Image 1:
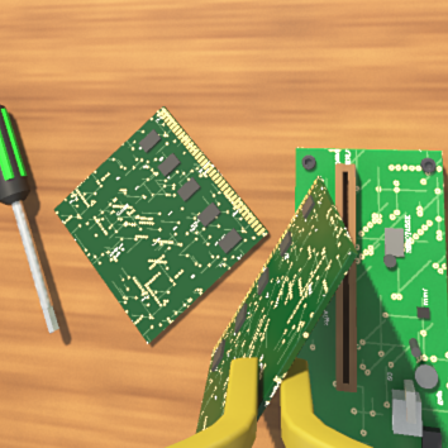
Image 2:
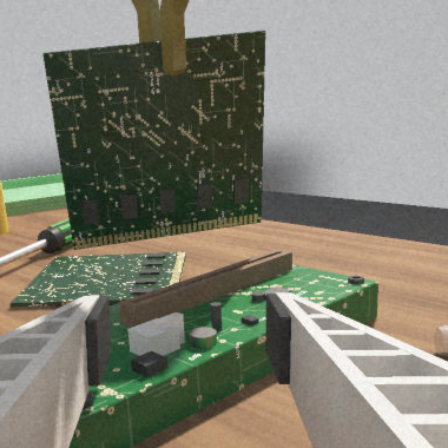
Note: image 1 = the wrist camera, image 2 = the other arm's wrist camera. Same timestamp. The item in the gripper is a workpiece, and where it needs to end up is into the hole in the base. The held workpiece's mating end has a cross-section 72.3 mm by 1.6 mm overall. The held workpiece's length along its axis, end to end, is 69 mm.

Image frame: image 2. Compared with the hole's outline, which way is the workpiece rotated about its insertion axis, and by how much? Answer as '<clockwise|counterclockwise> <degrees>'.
clockwise 31
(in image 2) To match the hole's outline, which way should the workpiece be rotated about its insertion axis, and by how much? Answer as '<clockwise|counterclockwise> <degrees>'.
counterclockwise 31
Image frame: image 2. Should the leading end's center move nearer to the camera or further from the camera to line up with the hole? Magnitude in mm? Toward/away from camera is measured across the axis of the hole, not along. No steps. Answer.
Nearer, 22.8 mm
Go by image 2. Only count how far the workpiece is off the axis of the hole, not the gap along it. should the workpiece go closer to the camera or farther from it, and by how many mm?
closer to the camera, 22.8 mm
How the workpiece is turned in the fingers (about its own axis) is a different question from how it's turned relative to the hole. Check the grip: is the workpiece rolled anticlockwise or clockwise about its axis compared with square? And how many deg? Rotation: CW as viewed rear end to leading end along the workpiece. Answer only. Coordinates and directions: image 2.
Clockwise, 31°
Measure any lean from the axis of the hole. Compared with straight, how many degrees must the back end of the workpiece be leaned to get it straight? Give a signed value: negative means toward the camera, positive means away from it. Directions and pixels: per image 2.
+14°
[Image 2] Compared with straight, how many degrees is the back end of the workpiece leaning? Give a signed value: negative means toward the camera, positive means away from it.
-14°
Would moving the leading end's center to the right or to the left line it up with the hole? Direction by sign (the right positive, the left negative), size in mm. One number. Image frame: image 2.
15.5
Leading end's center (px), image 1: (267, 263)
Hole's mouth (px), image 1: (345, 273)
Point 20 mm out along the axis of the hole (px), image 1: (344, 290)
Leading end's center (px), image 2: (169, 235)
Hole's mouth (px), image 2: (214, 274)
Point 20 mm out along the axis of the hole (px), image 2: (211, 217)
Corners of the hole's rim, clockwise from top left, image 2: (132, 301), (277, 251), (281, 252), (136, 302)
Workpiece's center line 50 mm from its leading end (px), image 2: (160, 102)
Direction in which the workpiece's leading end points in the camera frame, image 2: [0.06, 0.85, 0.52]
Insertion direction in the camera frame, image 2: [0.07, 0.95, 0.30]
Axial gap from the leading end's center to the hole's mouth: 9.5 mm
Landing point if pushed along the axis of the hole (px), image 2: (170, 259)
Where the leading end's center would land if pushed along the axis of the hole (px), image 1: (272, 257)
